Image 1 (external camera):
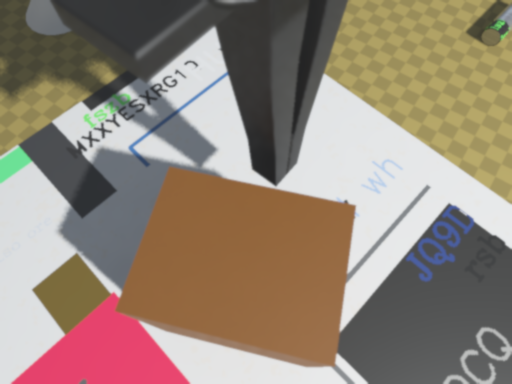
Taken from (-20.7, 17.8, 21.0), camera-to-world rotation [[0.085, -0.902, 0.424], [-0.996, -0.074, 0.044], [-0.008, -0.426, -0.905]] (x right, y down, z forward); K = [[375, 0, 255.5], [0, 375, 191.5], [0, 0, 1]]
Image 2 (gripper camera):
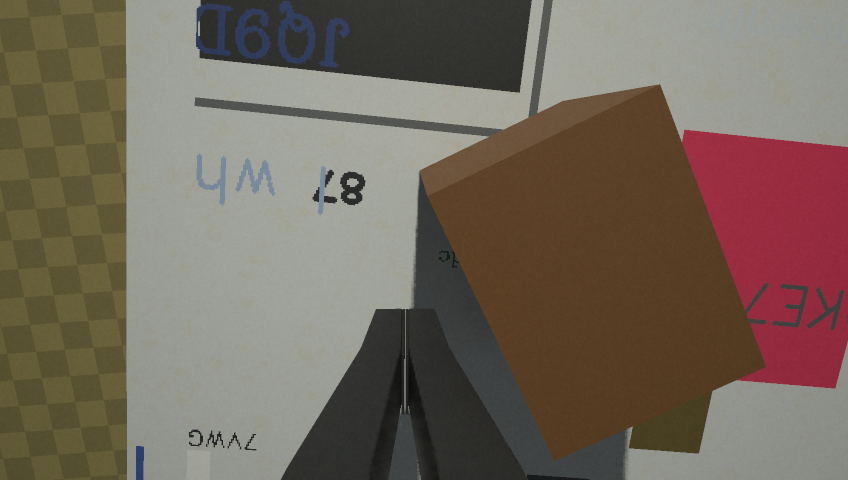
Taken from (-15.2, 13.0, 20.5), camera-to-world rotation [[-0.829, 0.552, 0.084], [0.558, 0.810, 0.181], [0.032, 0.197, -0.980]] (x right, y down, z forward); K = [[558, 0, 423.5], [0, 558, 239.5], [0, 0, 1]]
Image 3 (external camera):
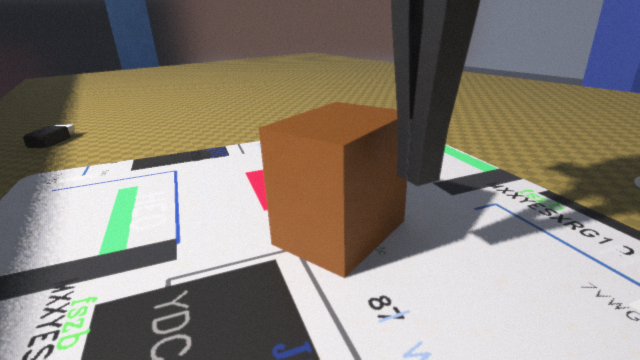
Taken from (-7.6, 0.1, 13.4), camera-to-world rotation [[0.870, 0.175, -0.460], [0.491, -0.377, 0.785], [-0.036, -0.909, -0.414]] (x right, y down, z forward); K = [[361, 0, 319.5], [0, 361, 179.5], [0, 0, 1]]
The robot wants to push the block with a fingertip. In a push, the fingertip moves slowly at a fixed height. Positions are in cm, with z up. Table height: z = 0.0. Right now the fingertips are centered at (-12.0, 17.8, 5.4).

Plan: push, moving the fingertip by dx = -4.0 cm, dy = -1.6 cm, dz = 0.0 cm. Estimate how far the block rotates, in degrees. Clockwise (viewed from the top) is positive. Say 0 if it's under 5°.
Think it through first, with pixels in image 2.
The push goes from (405, 333) to (492, 208).
In image 2, it goes mostly up.
The center of mass is at (559, 249). Projected to the push's height, it's at (573, 261).
The push's line passes left of the center of mass.
Pushing up, left of the center of mass, turns it clockwise.
Answer: 31

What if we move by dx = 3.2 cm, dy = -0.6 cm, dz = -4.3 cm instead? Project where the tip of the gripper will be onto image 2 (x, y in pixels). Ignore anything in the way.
(322, 324)

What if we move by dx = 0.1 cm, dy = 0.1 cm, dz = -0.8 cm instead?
(404, 329)
